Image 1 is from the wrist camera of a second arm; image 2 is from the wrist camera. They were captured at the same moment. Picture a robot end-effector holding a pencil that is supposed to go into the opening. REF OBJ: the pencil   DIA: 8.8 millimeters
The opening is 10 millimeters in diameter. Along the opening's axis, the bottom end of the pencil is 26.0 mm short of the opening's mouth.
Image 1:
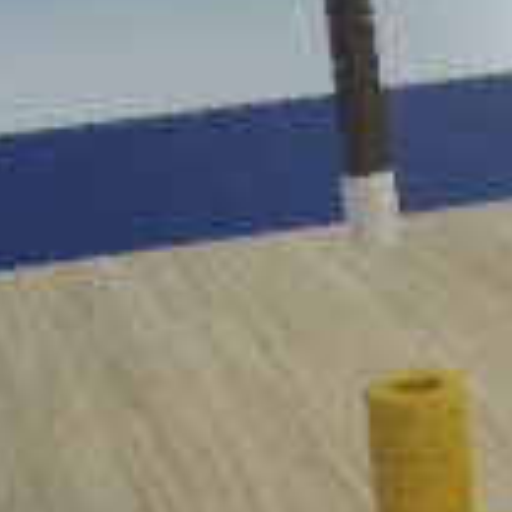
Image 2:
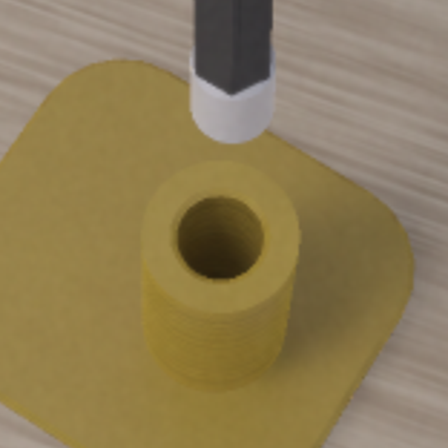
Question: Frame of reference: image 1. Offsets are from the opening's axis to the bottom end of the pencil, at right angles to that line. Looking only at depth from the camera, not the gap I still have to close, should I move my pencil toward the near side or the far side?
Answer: Toward the far side.
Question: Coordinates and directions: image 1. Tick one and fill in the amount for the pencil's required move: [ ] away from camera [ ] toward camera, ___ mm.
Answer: Away from camera, 2.5 mm
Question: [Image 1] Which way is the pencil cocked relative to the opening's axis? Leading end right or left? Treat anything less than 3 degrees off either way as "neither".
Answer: neither
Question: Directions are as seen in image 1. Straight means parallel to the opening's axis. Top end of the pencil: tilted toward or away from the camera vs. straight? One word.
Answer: toward
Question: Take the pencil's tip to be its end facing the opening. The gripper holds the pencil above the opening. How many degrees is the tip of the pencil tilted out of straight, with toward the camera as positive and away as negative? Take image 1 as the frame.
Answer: -2°
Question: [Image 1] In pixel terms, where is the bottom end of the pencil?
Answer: [374, 246]
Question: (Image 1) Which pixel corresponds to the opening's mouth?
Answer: [414, 383]
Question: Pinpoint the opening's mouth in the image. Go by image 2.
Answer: [220, 235]
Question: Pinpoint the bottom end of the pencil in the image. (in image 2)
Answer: [232, 108]
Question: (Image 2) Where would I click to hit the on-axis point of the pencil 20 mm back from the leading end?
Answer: [233, 28]
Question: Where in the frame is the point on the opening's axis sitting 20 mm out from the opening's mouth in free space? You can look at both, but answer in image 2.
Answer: [224, 176]
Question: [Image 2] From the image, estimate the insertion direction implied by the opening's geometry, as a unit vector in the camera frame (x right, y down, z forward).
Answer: [-0.02, 0.45, 0.89]
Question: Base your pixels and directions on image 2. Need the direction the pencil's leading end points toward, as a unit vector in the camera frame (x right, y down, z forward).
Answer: [0.00, 0.49, 0.87]
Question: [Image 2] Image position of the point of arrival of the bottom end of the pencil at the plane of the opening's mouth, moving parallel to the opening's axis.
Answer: [226, 190]
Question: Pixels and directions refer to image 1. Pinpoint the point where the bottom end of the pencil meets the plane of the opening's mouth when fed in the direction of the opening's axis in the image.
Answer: [387, 390]
